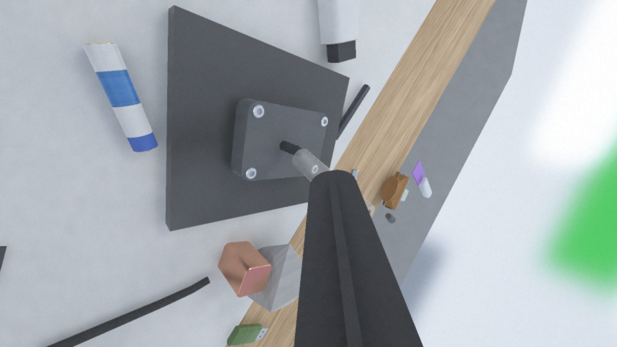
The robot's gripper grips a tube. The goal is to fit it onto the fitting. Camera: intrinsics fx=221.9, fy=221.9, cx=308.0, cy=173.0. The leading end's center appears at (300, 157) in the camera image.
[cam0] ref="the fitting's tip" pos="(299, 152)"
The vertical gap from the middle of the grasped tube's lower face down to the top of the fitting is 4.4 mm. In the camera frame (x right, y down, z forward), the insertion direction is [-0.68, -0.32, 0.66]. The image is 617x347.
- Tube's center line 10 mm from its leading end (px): (310, 166)
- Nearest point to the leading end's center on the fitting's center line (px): (304, 154)
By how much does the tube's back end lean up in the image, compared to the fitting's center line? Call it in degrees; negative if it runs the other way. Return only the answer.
-14
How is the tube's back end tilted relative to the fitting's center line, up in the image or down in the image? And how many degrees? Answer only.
14° down
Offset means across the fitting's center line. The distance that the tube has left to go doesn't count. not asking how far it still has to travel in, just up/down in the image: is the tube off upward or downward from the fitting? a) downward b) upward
a
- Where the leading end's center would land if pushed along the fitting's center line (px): (295, 155)
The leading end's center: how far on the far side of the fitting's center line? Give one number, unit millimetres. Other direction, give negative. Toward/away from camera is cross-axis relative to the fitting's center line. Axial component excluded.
-3
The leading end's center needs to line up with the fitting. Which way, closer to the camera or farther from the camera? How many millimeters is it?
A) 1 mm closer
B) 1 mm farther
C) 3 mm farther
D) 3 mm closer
C
